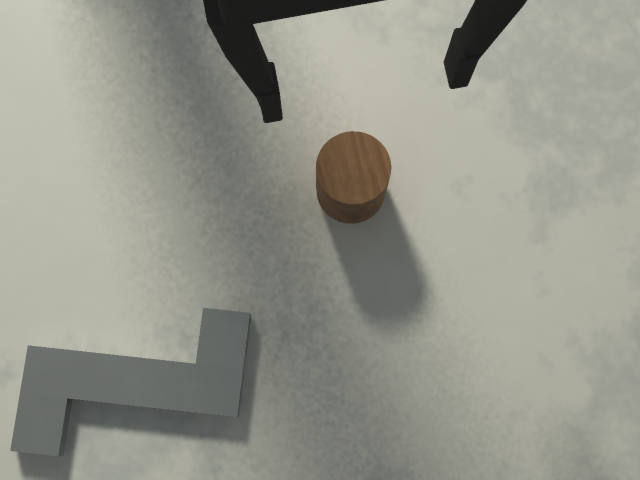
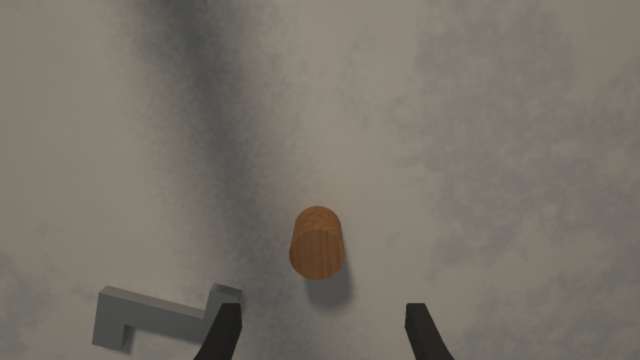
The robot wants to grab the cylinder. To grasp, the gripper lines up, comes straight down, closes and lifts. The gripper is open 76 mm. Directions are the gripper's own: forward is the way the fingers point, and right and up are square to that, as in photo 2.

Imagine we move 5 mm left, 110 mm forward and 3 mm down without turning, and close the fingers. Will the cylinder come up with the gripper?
Yes
